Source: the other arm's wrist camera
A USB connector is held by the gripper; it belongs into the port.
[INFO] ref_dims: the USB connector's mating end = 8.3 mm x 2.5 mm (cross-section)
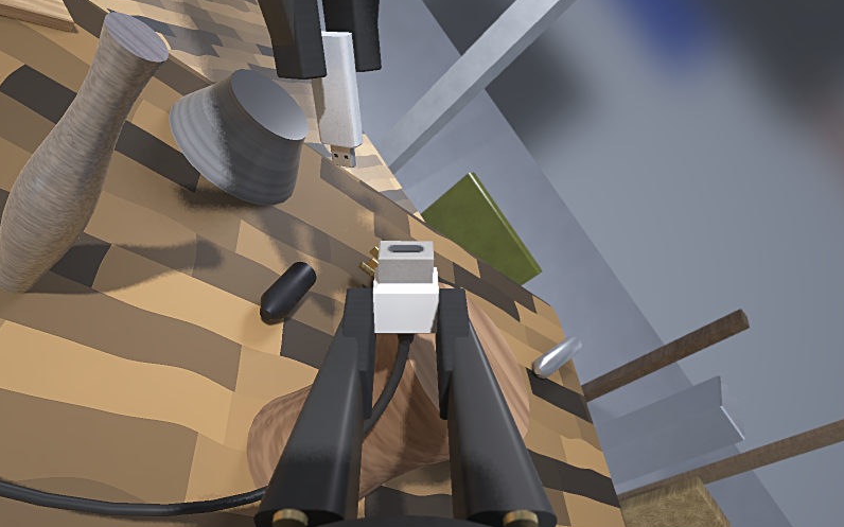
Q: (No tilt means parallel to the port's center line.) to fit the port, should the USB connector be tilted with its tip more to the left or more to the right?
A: left
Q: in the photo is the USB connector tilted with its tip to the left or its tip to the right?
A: right
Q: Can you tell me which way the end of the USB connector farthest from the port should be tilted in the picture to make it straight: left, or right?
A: Right
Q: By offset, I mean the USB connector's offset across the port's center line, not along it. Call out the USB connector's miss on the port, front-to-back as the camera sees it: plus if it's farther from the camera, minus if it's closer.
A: +45.3 mm
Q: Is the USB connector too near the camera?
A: No
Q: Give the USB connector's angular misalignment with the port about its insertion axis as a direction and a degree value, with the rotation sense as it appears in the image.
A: clockwise 27 deg
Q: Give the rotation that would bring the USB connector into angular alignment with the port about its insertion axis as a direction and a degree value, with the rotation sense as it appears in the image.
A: anticlockwise 27 deg
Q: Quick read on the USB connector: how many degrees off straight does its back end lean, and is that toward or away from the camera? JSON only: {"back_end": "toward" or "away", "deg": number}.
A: {"back_end": "away", "deg": 2}
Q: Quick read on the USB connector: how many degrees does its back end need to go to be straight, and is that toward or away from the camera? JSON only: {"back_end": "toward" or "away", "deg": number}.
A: {"back_end": "toward", "deg": 2}
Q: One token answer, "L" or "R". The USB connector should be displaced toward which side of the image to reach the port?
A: R
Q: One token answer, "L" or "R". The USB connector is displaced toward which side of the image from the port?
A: L
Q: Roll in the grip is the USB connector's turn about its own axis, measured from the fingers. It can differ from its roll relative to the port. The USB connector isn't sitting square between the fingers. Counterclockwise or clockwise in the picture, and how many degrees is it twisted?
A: Counterclockwise, 29°
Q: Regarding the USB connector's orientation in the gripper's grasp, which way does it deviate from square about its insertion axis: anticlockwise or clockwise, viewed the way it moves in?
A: Anticlockwise
